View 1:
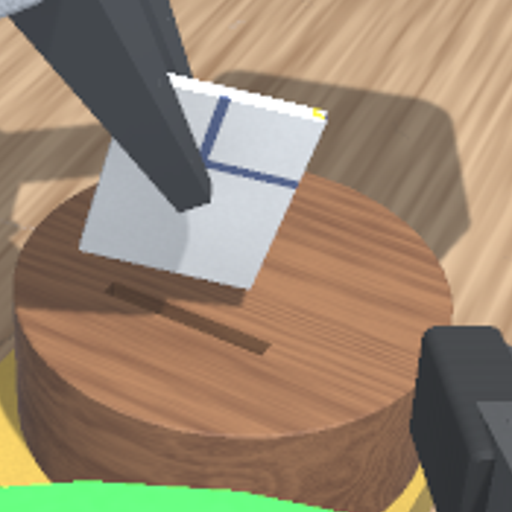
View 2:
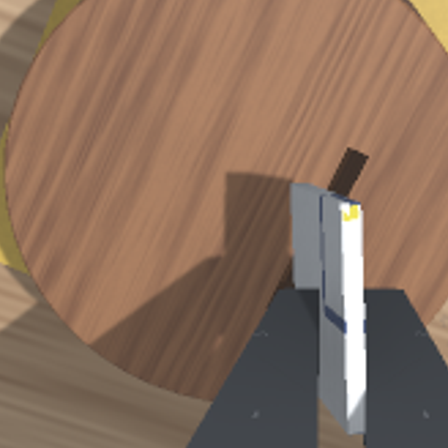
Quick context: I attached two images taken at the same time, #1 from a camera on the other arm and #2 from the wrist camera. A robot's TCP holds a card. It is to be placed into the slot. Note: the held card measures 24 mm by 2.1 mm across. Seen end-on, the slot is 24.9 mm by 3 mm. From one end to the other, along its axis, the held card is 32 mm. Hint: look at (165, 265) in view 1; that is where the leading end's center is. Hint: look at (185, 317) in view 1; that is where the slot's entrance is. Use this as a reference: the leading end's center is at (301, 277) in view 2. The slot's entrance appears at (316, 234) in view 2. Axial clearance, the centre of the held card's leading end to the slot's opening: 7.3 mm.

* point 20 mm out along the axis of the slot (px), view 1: (192, 200)
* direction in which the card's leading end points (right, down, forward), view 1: [-0.21, 0.67, 0.72]
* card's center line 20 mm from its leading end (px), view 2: (332, 302)
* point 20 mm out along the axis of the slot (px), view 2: (322, 290)
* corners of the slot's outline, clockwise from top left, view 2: (348, 146), (369, 156), (285, 316), (265, 308)
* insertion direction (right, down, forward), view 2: [-0.06, -0.39, 0.92]
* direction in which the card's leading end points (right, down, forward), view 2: [-0.20, -0.17, 0.96]
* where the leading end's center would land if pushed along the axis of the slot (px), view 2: (300, 257)
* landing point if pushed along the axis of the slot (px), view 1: (163, 306)
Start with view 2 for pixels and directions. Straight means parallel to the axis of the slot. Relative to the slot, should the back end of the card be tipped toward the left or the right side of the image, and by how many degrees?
Toward the left side, 9 degrees
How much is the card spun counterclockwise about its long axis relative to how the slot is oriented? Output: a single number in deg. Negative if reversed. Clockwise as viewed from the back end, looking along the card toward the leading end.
+27
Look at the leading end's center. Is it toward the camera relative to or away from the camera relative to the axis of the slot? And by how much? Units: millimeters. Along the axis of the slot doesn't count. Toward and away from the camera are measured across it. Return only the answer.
3 mm away
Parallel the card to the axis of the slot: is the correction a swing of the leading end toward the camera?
yes
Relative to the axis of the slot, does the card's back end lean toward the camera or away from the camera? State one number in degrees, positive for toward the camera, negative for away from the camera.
+12
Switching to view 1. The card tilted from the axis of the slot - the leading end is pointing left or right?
left
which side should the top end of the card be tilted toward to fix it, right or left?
left
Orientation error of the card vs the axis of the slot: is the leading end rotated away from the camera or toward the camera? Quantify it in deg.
9° away
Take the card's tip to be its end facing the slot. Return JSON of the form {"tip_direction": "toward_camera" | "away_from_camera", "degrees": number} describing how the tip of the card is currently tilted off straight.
{"tip_direction": "away_from_camera", "degrees": 9}
